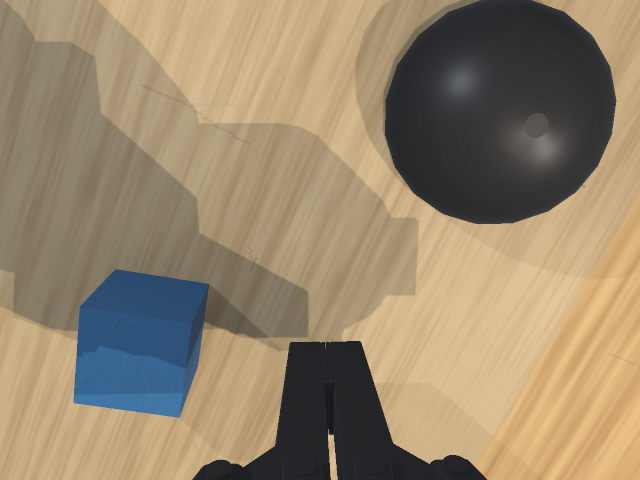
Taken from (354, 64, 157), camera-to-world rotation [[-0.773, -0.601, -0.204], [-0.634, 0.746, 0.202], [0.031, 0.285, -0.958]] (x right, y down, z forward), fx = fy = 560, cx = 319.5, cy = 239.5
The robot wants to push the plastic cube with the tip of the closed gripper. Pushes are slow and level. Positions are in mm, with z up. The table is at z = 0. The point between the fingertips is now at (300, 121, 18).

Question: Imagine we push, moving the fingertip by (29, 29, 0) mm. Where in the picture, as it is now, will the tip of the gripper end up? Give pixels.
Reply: (179, 381)

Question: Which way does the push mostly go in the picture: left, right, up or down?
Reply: left

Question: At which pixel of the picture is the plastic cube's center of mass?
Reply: (145, 339)

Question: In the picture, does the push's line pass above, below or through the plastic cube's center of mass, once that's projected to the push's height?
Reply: Below it

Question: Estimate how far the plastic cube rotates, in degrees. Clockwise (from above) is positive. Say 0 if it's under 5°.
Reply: 19
